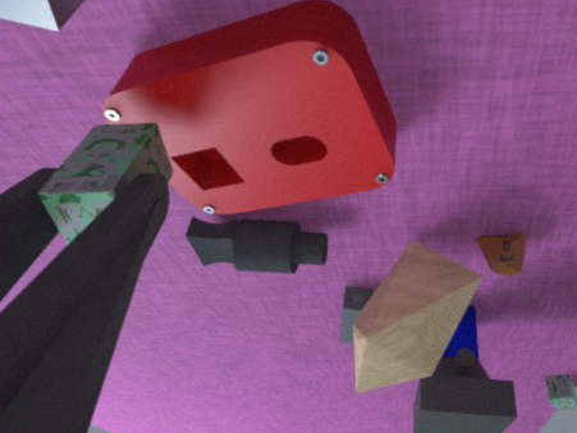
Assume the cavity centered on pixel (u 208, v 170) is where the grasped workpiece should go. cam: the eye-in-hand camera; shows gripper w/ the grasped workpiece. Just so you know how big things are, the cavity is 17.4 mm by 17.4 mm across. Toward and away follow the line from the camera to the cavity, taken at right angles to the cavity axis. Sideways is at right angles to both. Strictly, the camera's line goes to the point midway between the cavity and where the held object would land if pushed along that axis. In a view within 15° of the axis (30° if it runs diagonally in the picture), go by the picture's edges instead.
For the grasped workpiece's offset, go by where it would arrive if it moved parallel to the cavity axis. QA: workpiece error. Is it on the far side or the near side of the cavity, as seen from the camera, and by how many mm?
Near side, 7.5 mm
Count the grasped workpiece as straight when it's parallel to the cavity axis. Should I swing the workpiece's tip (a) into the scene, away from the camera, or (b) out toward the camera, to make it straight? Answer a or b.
b
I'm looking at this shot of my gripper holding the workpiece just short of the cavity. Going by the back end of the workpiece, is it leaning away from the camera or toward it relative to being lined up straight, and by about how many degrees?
Toward the camera, 15.6°
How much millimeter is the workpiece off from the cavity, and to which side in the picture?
20.8 mm to the left
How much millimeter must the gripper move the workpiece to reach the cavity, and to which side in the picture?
20.8 mm to the right
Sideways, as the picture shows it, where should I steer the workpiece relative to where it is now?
Further right
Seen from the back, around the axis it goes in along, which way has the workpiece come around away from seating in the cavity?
Clockwise
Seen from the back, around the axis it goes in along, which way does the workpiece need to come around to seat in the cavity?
Counterclockwise
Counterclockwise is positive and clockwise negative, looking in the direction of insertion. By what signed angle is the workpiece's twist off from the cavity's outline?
-19.0°
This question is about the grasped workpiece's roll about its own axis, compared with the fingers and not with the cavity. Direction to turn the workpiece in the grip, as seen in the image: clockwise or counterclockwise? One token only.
clockwise
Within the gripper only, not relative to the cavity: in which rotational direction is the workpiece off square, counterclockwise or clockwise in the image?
Counterclockwise
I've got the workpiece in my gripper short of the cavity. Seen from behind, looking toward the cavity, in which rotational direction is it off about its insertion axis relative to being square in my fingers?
Counter-clockwise
